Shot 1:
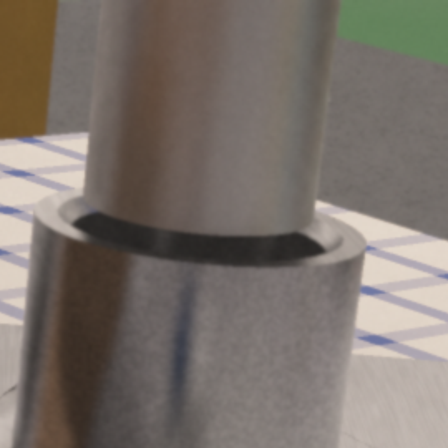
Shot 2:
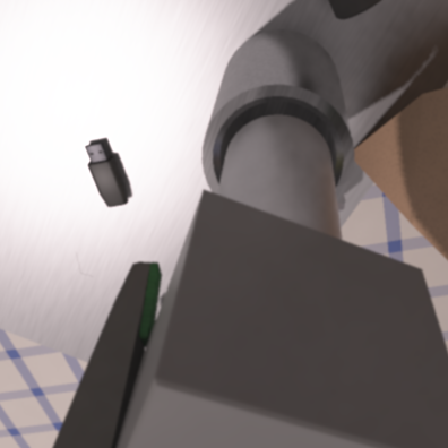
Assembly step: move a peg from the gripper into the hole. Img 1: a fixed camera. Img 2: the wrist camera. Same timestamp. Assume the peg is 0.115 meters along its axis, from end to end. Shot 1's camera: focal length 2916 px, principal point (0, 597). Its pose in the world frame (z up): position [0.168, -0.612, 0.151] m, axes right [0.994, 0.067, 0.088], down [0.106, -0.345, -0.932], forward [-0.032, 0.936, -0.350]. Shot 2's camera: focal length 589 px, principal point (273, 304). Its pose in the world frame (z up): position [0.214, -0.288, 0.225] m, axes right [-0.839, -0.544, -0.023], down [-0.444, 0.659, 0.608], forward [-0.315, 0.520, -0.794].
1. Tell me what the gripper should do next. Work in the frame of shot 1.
It's lined up and straight, so slide it straight in.
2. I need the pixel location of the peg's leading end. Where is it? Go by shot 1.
(198, 206)
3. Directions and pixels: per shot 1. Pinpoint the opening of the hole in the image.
(200, 224)
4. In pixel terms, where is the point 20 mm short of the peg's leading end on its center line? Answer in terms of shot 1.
(214, 58)
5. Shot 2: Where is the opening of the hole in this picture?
(277, 162)
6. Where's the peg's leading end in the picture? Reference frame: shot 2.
(278, 167)
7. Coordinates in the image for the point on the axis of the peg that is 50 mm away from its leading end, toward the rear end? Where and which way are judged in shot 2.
(274, 262)
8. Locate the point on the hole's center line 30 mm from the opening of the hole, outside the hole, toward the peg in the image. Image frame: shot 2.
(275, 211)
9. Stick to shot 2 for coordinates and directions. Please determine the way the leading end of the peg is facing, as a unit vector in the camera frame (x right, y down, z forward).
[0.02, -0.61, 0.79]
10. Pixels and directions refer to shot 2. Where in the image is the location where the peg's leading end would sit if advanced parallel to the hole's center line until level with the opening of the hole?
(278, 164)
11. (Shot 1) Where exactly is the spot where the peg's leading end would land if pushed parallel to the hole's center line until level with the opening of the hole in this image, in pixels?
(196, 223)
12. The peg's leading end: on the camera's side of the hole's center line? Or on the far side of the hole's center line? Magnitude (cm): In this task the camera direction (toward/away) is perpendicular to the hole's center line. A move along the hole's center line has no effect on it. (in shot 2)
far side, 0.07 cm
